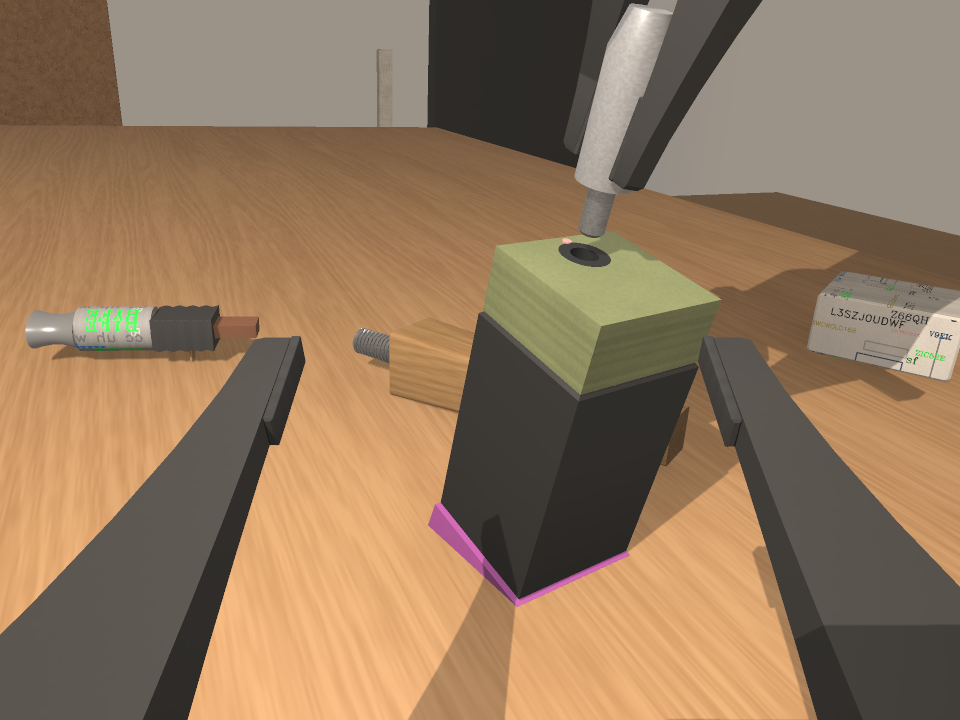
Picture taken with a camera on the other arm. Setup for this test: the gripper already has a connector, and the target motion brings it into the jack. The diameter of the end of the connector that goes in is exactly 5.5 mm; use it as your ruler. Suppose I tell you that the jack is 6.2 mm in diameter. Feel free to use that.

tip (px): (590, 233)
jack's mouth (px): (584, 254)
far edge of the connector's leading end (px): (591, 230)
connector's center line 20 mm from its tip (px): (616, 136)
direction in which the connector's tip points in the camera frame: [-0.17, 0.83, 0.53]
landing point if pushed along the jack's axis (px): (584, 254)
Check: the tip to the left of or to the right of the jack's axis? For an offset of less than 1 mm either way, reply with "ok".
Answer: ok
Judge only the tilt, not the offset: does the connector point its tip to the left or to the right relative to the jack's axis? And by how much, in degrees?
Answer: 0°
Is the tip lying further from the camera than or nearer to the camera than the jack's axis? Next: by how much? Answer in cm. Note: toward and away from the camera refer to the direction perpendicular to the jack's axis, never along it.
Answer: 0.00 cm
